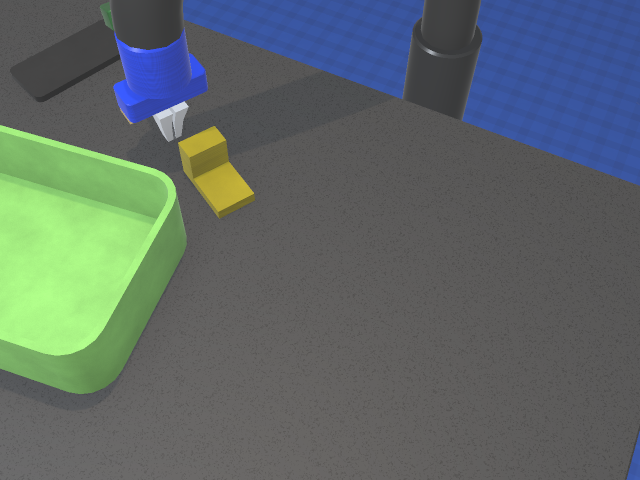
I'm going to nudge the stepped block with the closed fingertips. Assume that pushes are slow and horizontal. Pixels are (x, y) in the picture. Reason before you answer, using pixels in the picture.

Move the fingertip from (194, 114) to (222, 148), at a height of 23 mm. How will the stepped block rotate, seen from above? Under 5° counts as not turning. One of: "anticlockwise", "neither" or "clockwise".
Center of mass: (211, 168)
Looking along the push, its line passes 22 mm left of the center of mass.
Pushing on the left turns it clockwise.
Answer: clockwise
